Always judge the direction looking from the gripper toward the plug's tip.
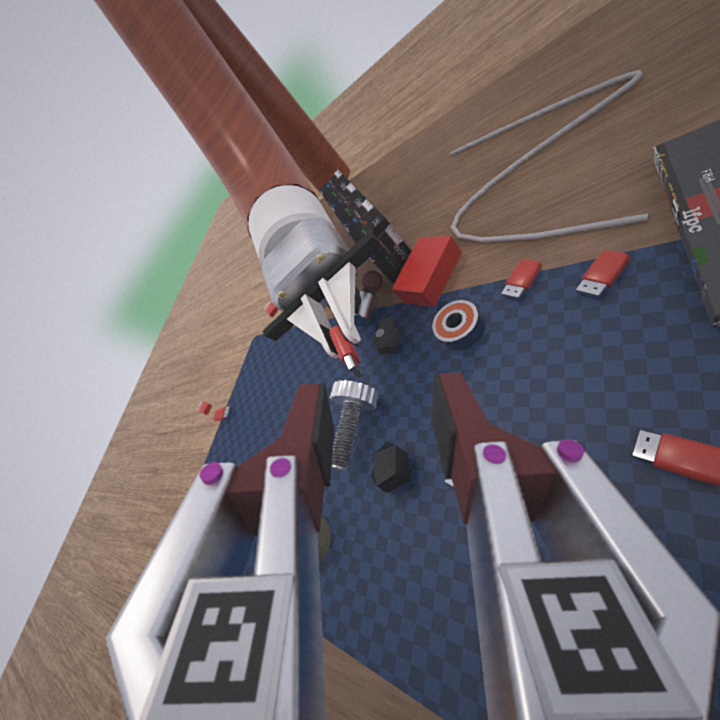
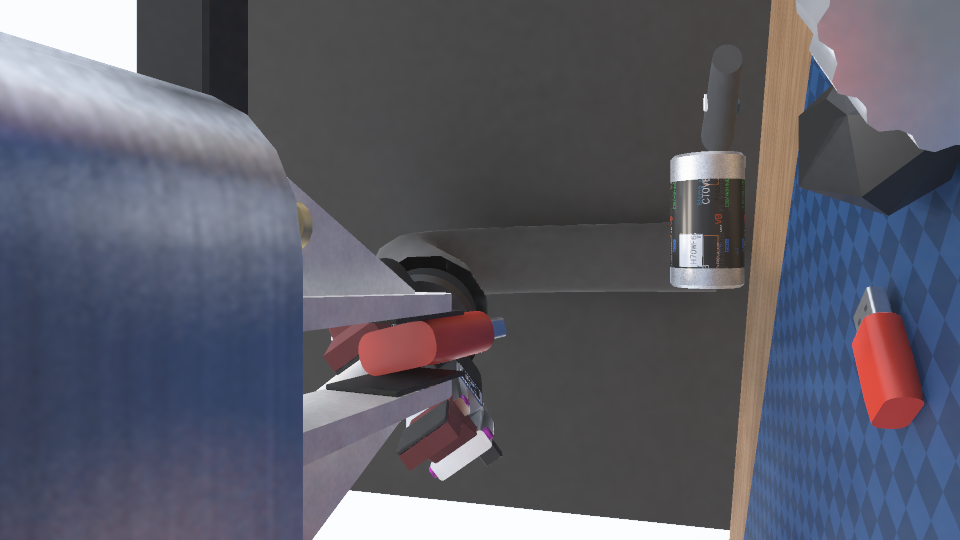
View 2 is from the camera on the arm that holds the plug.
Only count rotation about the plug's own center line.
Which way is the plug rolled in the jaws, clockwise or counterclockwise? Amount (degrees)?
14° counterclockwise
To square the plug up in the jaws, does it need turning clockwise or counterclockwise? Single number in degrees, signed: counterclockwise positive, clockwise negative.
-14
